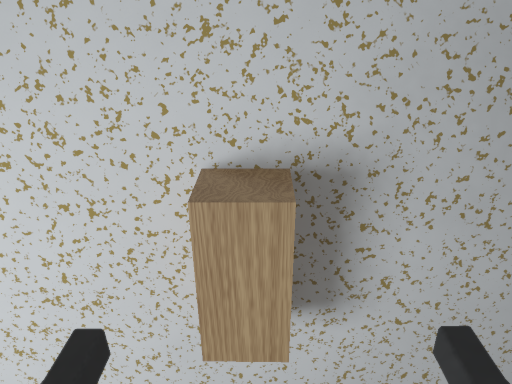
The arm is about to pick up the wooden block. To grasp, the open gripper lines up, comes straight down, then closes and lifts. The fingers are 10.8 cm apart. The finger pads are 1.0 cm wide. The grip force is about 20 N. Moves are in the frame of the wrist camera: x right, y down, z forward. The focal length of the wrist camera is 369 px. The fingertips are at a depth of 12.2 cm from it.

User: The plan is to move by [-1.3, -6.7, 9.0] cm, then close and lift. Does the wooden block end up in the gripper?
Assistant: No.

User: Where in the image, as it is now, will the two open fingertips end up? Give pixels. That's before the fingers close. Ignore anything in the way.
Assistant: [148, 162] and [336, 158]

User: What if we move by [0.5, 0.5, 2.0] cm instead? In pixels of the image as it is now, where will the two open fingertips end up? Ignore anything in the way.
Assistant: [140, 332] and [420, 330]

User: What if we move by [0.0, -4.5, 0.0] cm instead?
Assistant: [108, 208] and [434, 203]

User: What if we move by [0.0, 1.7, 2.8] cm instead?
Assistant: [135, 356] and [401, 355]

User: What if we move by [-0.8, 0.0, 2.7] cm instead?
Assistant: [114, 314] and [381, 312]

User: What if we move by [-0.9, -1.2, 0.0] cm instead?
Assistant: [82, 306] and [408, 303]

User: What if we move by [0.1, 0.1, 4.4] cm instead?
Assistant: [148, 304] and [389, 302]
